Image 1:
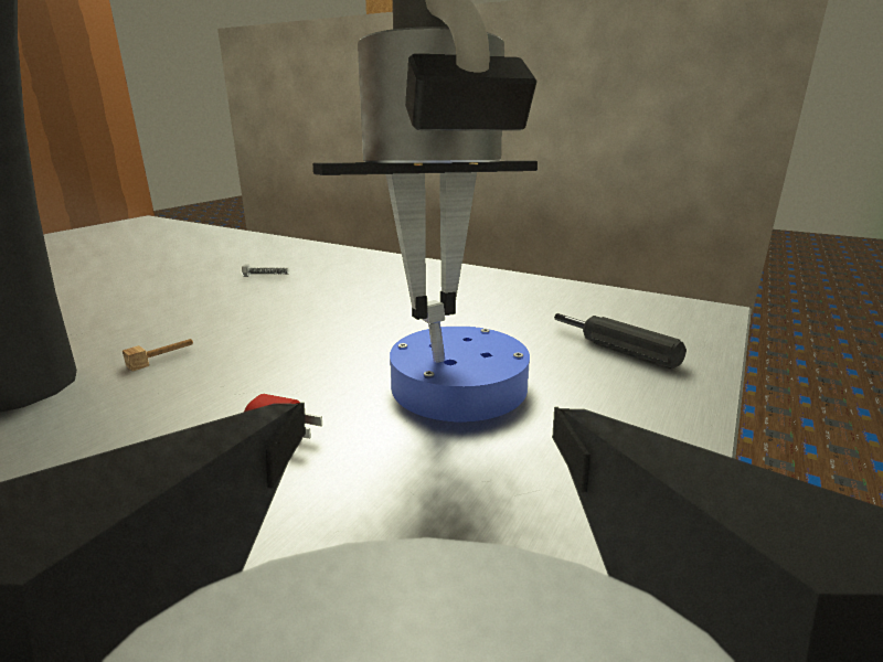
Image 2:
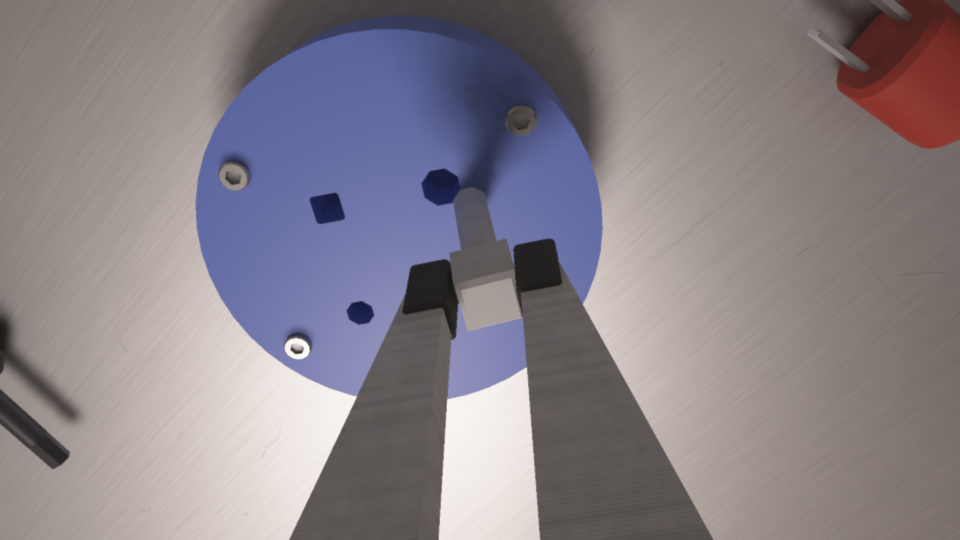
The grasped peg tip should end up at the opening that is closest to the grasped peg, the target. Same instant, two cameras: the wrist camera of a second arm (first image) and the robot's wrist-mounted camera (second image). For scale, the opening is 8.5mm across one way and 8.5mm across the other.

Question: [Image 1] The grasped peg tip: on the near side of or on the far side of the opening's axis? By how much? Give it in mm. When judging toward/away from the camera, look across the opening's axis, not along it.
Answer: 2 mm to the far side

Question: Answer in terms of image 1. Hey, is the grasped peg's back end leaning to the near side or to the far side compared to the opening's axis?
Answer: far side

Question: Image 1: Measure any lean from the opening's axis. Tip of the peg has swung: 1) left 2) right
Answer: 2

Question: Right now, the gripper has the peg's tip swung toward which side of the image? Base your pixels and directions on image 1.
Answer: Right

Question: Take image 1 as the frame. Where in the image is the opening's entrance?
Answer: (450, 362)

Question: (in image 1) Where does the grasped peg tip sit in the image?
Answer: (439, 360)

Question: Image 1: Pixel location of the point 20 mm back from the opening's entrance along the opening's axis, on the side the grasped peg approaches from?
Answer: (450, 334)

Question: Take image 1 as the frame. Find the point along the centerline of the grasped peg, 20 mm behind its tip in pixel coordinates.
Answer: (435, 331)

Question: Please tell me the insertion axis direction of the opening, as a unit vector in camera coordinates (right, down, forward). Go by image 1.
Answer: [0.00, 0.92, 0.39]

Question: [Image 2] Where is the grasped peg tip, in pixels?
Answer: (470, 202)

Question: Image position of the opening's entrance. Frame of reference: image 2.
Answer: (441, 187)

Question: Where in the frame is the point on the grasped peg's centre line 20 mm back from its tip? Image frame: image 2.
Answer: (479, 248)

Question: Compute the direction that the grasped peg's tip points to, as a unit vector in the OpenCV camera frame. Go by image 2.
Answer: [-0.12, -0.54, 0.83]

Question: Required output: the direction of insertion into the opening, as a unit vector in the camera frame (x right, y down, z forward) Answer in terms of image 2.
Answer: [-0.02, -0.44, 0.90]

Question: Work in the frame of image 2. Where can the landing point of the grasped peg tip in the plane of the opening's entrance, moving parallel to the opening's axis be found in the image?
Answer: (470, 201)

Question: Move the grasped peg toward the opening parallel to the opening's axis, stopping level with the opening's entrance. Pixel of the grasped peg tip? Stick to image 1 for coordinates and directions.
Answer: (439, 361)
